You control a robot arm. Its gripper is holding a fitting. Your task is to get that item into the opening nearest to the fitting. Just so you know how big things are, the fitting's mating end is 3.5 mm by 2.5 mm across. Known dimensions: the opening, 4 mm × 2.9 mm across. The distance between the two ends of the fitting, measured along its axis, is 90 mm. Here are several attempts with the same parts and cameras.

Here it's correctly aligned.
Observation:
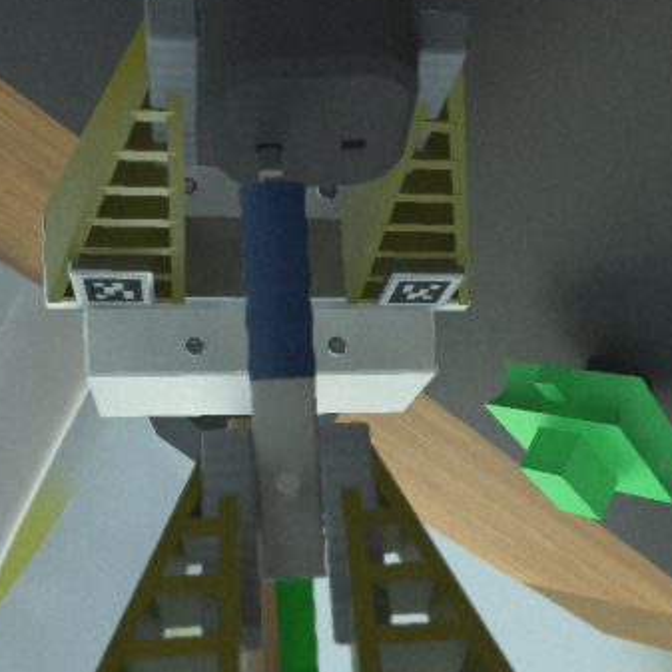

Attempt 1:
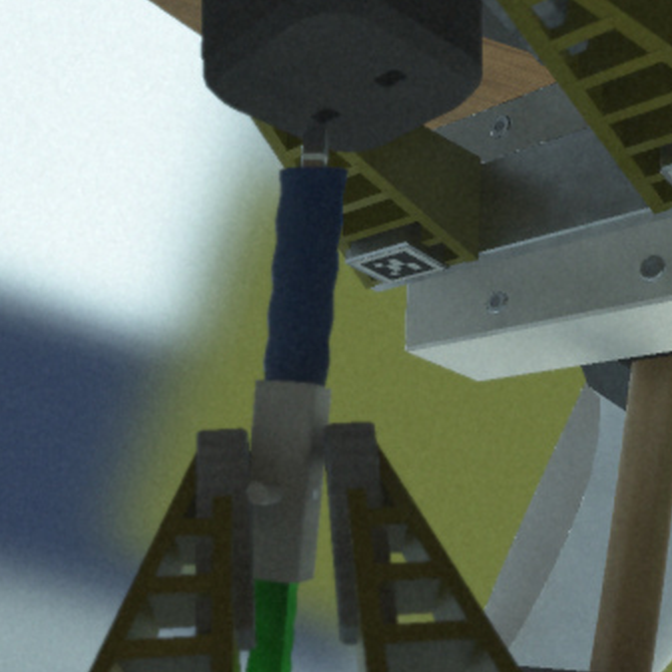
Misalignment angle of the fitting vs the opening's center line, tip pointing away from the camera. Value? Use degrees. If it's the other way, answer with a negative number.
-7
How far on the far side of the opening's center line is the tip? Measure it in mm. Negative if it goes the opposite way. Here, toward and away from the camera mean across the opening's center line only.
-1
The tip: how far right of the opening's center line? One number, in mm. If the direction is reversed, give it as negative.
-1

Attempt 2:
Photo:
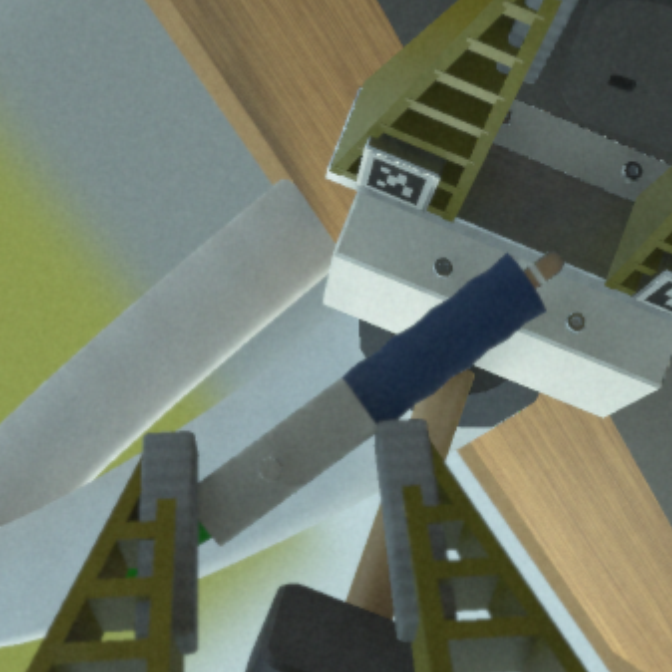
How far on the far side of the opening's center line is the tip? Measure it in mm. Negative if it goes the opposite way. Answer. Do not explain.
-1
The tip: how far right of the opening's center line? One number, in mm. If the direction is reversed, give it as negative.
0

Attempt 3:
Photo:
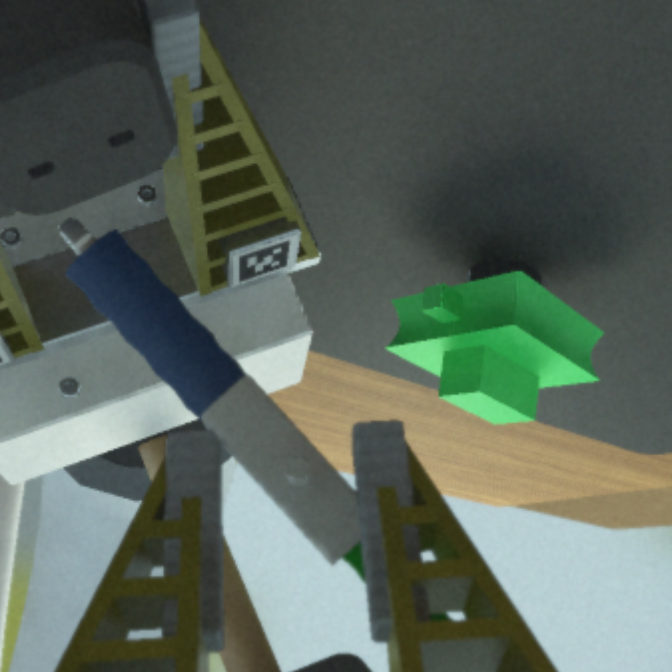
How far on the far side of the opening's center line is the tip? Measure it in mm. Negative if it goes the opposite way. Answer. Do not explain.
1
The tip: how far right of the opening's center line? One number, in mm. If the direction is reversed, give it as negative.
0

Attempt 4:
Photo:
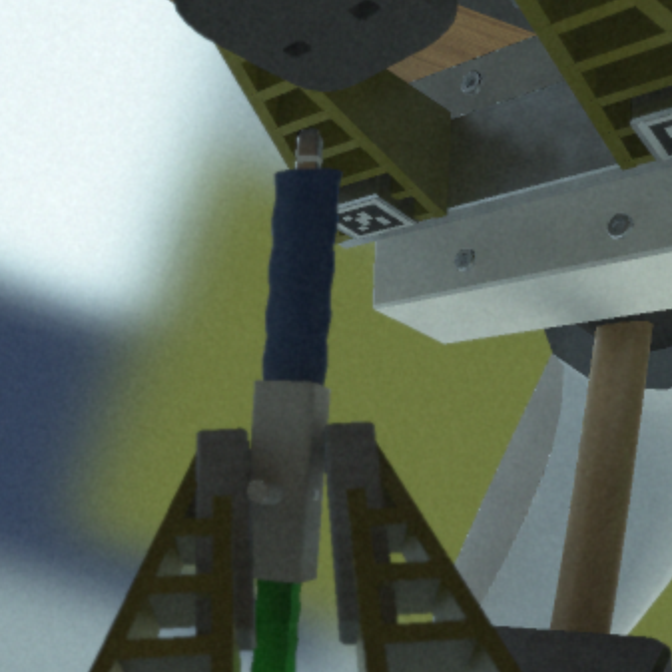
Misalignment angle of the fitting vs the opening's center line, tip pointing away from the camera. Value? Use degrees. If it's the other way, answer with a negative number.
-4
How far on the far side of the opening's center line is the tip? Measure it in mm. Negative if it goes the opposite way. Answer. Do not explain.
2
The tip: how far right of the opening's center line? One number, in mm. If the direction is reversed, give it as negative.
2

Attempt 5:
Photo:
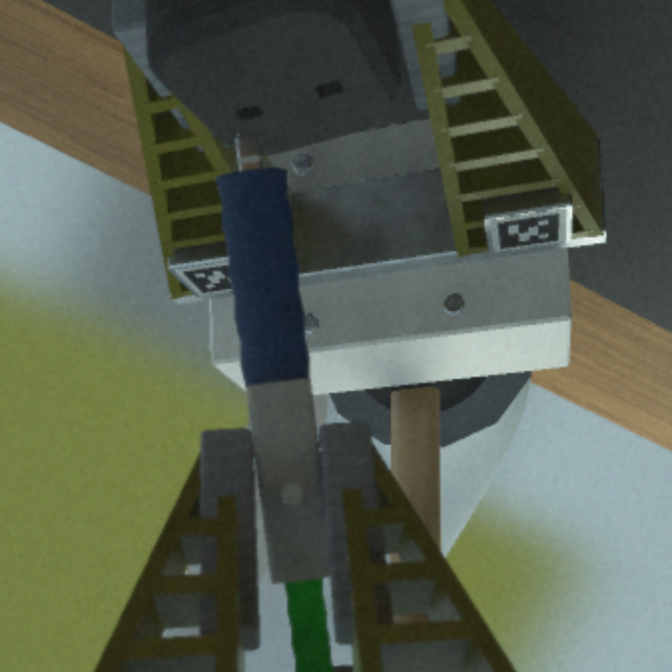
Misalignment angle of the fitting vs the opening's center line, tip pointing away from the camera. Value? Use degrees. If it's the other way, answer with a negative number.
-8
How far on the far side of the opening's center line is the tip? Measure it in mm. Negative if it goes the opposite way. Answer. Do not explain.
-3
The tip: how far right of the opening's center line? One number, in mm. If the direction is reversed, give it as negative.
-1

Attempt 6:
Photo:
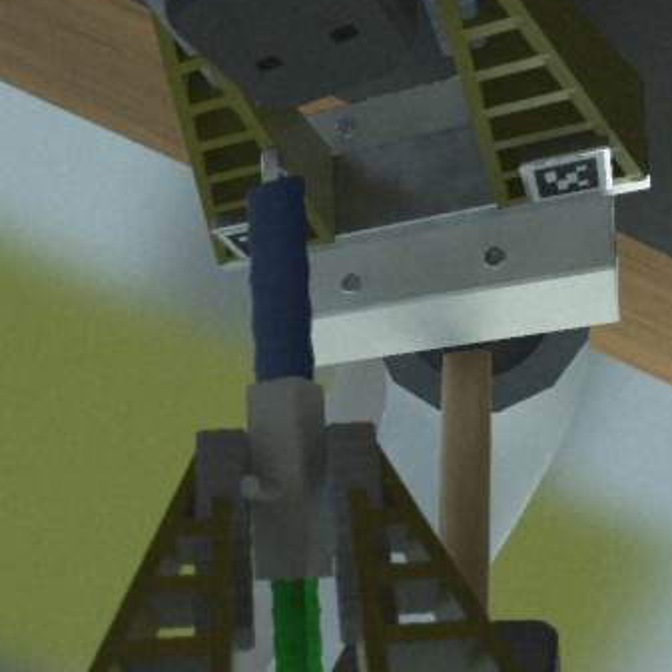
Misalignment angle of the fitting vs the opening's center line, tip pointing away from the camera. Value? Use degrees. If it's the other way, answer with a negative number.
0
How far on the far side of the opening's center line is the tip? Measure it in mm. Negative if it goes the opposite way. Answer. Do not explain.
0
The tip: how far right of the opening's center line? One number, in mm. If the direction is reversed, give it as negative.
0

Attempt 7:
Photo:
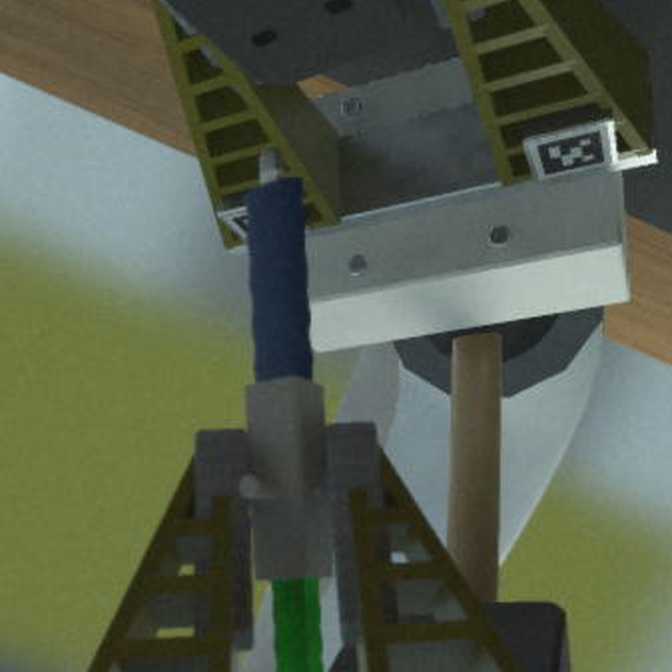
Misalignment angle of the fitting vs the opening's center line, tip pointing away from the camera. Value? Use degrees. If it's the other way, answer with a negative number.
0
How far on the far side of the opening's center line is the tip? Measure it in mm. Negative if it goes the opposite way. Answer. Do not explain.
0
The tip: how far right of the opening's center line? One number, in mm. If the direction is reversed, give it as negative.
0
